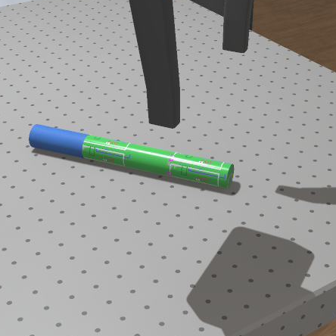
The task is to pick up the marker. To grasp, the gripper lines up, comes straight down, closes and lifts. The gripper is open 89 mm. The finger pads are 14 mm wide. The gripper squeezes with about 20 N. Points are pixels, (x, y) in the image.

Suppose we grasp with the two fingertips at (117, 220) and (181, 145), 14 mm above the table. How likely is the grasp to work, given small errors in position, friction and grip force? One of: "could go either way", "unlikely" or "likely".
unlikely
